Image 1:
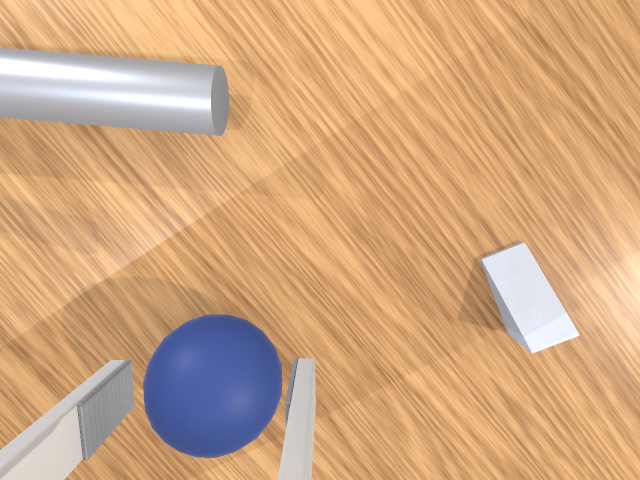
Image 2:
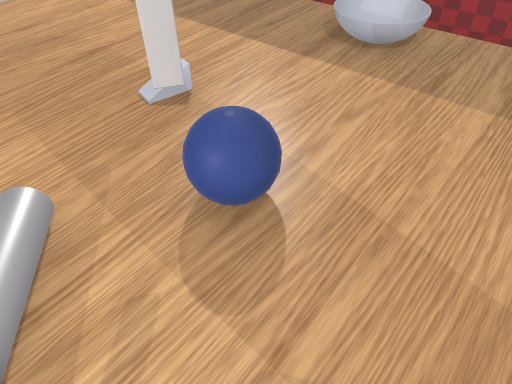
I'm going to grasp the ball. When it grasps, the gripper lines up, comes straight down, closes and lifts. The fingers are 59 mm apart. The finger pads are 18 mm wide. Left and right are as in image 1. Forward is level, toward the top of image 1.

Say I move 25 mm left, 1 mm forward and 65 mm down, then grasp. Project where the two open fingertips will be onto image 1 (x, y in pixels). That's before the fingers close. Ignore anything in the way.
[147, 319] and [258, 318]

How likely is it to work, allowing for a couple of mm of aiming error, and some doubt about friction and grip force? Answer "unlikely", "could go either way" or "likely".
unlikely

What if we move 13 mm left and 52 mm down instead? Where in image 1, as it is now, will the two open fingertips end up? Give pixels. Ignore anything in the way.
[157, 330] and [276, 329]

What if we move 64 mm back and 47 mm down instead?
[187, 456] and [303, 455]
